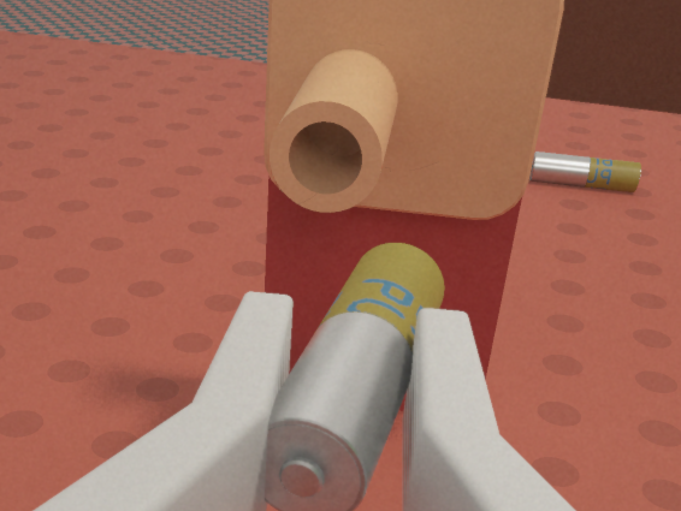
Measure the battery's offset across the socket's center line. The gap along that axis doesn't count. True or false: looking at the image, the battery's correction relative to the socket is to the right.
False

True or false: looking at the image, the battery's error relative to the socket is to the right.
True

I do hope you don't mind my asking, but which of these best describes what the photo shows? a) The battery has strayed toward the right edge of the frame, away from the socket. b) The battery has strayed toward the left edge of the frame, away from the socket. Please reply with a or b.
a

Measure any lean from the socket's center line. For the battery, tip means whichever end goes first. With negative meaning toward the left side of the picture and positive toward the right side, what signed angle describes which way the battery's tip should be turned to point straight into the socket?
-8.2°

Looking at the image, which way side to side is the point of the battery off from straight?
Right
